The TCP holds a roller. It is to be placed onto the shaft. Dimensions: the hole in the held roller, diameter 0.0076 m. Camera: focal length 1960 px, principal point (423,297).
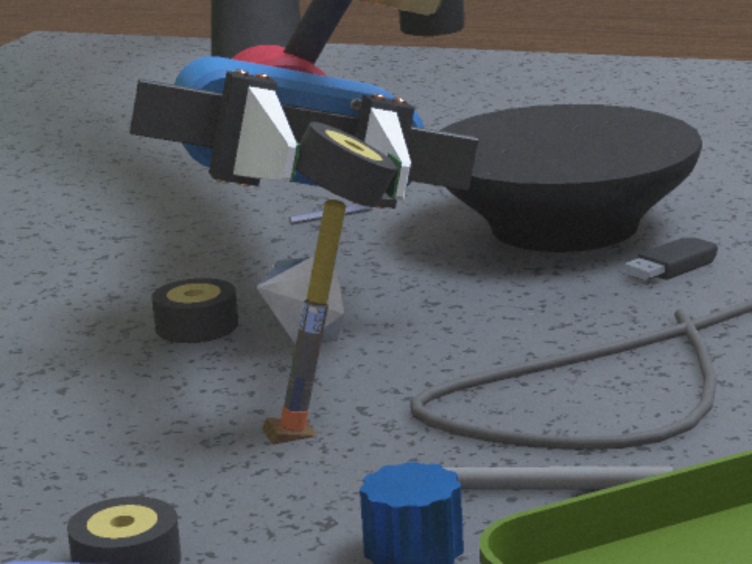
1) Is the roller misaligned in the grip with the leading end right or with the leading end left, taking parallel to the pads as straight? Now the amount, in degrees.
left, 15 degrees

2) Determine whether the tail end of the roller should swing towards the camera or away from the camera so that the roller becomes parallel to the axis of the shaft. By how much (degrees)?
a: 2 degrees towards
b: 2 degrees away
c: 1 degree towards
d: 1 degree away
a

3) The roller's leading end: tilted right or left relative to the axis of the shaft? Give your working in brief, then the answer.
Leading end at (334,184)
10 mm back along its center line: (347,158)
If it were straight, that would be at (339,155)
The difference has a component of 8.2 px right
At about 2.99 px/mm, that's 8.2 / 2.99 = 2.7 mm
Its tail end leans asin(2.7 / 10) = 16° that way, so its leading end points left
Answer: left

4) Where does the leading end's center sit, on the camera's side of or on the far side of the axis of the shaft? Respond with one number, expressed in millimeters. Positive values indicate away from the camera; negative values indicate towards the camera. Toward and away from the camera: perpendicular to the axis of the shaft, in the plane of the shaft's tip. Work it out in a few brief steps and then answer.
Leading end at (334,184), shaft at (336,201)
Gap along the axis ≈ 4.4 mm
Pushed straight on, it lands at (331,196)
Its miss has a component of 3.9 px away from the camera
Scale that way ≈ 0.7 px/mm
Offset = 3.9 / 0.7 = 5.6 mm
Answer: 5.6
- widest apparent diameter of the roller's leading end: 98 px
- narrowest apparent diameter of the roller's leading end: 18 px
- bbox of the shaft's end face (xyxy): [328, 199, 343, 203]
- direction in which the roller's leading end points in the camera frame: [-0.46, 0.86, 0.21]
